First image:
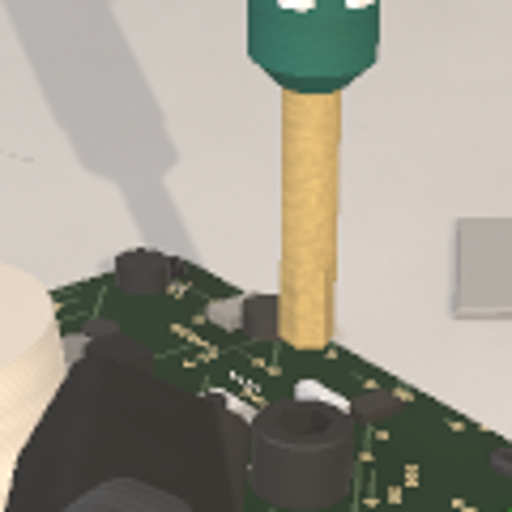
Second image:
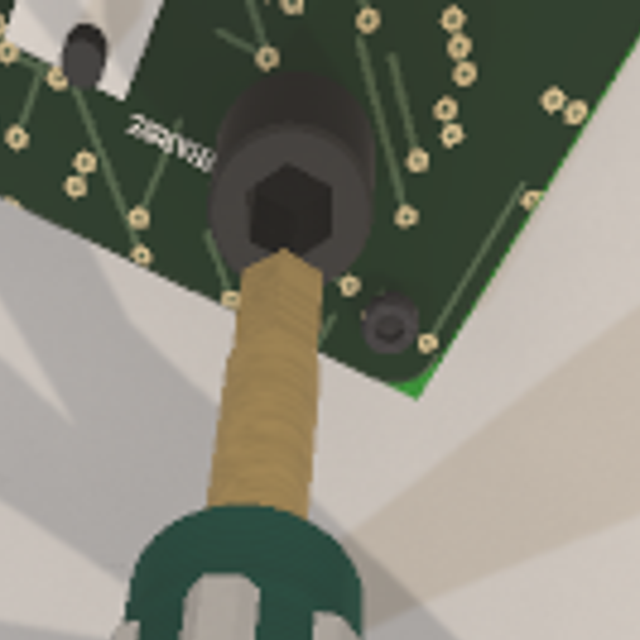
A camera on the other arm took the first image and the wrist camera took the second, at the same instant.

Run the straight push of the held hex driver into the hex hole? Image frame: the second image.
Not yet. Roll the held hex driver 6 deg counterclockwise, as seen from its tail end. Then slide it straight in.
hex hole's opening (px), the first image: (303, 421)
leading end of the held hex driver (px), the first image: (307, 338)
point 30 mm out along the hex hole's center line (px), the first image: (314, 179)
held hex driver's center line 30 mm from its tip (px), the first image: (312, 84)
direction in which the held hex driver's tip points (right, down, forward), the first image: [-0.05, 0.81, 0.59]
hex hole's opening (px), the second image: (289, 214)
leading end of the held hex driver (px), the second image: (282, 291)
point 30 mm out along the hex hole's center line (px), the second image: (267, 452)
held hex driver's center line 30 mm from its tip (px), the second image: (250, 569)
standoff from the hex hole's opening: 10.8 mm
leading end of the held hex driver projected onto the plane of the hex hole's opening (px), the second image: (289, 213)
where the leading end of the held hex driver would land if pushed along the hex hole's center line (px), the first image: (303, 421)

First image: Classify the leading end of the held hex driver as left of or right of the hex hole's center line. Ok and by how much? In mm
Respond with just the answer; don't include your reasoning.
0.0 mm
